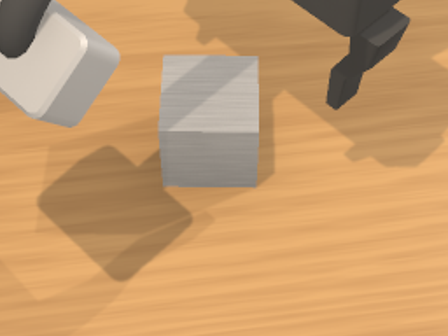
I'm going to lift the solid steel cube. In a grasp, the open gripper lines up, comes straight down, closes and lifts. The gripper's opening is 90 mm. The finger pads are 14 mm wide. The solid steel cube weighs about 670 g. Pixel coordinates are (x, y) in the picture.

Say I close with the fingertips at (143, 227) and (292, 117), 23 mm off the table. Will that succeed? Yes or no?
No
